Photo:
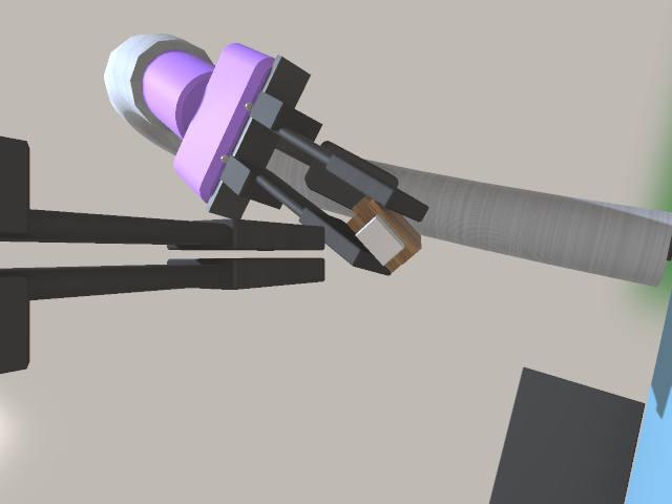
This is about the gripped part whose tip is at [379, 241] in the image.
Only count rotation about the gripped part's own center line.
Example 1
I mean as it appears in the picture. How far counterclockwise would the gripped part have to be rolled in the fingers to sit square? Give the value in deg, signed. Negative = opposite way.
18.8
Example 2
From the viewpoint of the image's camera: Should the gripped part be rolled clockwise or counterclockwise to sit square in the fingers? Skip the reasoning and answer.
Counterclockwise
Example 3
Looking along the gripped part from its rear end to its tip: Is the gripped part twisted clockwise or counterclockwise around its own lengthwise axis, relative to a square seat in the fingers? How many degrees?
Counterclockwise, 18.8°
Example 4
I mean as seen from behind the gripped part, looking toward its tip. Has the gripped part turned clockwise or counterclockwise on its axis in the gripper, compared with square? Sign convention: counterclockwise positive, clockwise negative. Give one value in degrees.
18.8
